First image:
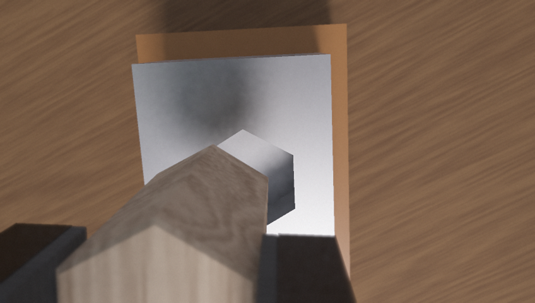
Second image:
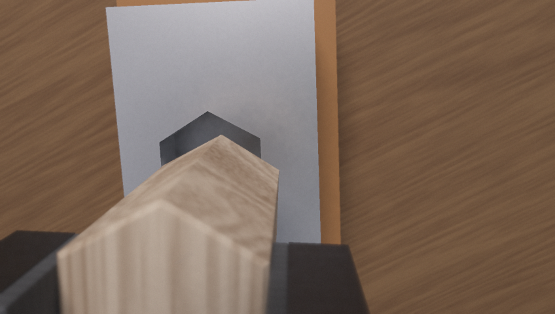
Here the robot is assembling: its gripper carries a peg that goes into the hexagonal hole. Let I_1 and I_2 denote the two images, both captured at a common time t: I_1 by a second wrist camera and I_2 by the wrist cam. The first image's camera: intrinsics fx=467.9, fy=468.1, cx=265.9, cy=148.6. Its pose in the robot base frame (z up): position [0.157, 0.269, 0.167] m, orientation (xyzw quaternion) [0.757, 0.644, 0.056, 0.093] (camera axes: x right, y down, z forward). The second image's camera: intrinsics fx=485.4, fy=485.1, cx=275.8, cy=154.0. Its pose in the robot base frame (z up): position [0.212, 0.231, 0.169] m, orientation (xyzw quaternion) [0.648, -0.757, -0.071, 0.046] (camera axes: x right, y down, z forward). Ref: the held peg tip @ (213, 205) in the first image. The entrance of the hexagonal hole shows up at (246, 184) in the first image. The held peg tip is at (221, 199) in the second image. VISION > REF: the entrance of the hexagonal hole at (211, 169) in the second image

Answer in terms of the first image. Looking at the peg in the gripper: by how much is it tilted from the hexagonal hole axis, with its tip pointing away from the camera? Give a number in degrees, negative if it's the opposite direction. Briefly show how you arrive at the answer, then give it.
Tip at (213, 205)
30 mm back along its center line: (186, 264)
If it were straight, that would be at (185, 268)
The difference has a component of 4.2 px closer to the camera
At about 5.82 px/mm, that's 4.2 / 5.82 = 0.7 mm
Its rear end leans asin(0.7 / 30) = 1° that way, so its tip points farther from the camera
So: 1
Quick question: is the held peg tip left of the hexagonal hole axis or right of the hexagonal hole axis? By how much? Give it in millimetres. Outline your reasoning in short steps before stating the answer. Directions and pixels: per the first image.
Tip at (213, 205), hexagonal hole at (246, 184)
Gap along the axis ≈ 22.6 mm
Pushed straight in, it lands at (225, 177)
Its miss has a component of 21.7 px left
Scale that way ≈ 3.74 px/mm
Offset = 21.7 / 3.74 = 5.8 mm
So: 5.8 mm left
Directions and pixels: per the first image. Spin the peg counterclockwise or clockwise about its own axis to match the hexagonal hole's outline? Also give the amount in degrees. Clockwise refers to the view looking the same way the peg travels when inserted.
5° counterclockwise
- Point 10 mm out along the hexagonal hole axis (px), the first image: (242, 195)
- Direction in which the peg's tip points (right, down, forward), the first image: [0.03, -0.19, 0.98]
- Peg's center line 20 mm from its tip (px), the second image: (204, 232)
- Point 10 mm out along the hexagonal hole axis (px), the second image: (204, 177)
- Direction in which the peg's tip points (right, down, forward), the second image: [0.03, -0.19, 0.98]
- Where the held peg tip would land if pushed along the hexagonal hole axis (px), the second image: (232, 176)
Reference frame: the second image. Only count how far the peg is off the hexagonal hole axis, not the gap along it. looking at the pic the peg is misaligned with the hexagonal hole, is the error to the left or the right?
to the right
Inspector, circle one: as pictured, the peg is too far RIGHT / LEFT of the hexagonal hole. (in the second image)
Right
